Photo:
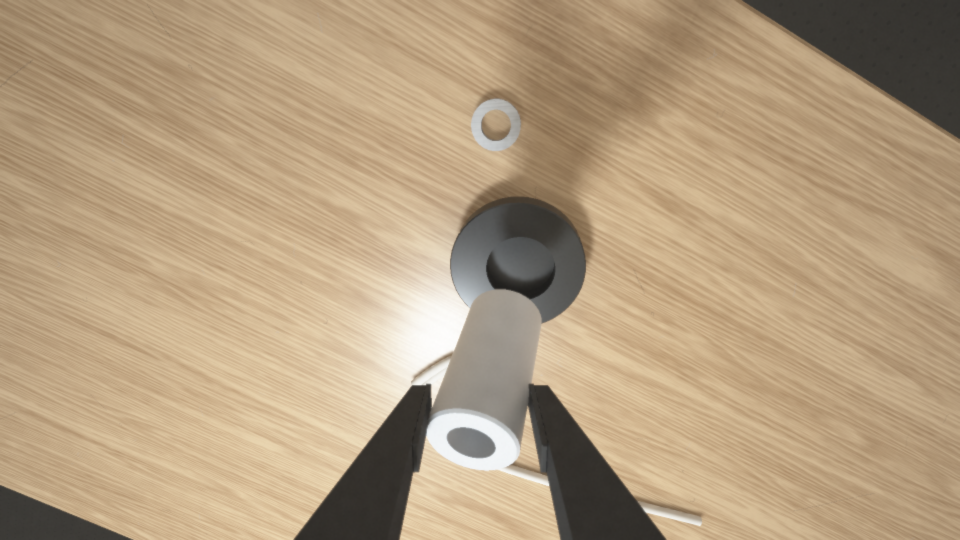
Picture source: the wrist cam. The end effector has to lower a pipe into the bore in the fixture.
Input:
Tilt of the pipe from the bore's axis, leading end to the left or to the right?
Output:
right
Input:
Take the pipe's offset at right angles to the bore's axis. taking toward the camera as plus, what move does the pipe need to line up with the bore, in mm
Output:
+6.0 mm
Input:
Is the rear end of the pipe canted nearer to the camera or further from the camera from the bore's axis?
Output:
further
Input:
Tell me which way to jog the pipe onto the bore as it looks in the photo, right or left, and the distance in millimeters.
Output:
Right, 6.0 millimeters
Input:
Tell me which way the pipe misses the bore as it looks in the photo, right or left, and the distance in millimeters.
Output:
Left, 6.0 millimeters
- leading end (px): [505, 318]
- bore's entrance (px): [520, 269]
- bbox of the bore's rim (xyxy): [486, 237, 555, 300]
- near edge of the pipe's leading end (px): [505, 289]
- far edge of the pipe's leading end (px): [504, 344]
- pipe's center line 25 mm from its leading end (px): [494, 356]
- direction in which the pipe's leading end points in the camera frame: [0.23, -0.57, 0.79]
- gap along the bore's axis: 45.6 mm
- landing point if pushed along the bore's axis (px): [509, 278]
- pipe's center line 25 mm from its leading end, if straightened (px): [502, 348]
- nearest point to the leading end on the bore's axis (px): [518, 308]
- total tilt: 13.6°
